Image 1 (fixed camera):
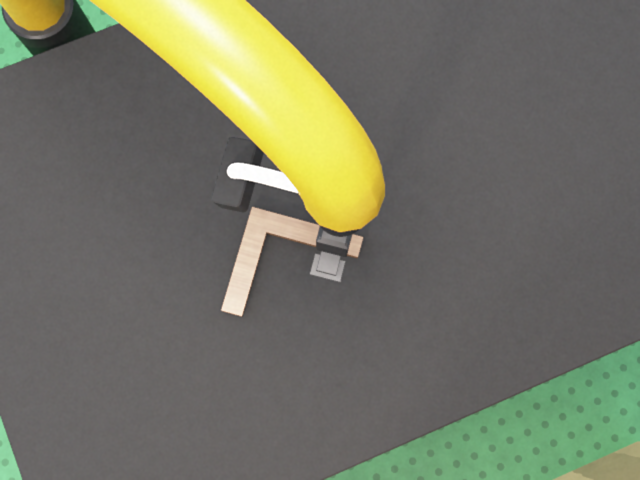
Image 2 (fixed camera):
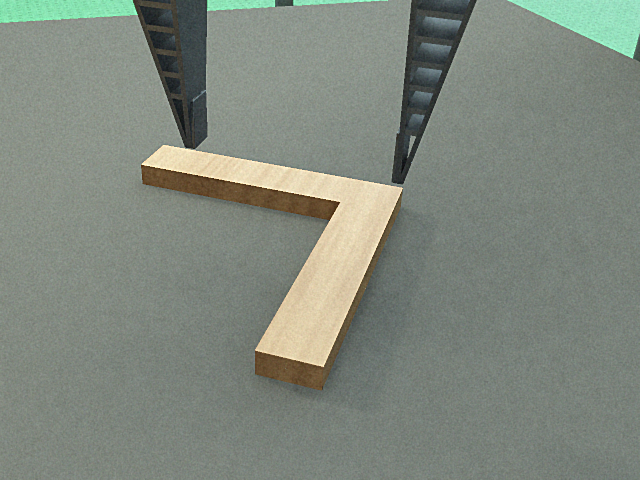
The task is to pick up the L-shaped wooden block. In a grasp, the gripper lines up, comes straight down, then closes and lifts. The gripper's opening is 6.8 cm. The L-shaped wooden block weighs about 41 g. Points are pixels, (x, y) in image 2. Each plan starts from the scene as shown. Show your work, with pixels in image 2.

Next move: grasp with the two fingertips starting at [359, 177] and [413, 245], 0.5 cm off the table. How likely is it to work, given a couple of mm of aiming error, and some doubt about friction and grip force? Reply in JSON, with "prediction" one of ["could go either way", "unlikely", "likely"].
Way in: clear.
The fingers overlap it by 0.6 cm from their tips.
They meet a corner or a slope.
That's too steep for friction to hold.
Answer: {"prediction": "unlikely"}

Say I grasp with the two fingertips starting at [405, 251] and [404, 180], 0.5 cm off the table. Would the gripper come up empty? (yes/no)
Way in: clear.
The fingers overlap it by 0.6 cm from their tips.
They only catch its edge, so the first finger pushes it aside.
Answer: yes

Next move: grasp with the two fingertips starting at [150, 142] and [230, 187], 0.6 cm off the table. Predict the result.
Way in: a finger hits the L-shaped wooden block at [226, 181].
Answer: A finger hits the L-shaped wooden block on the way in.
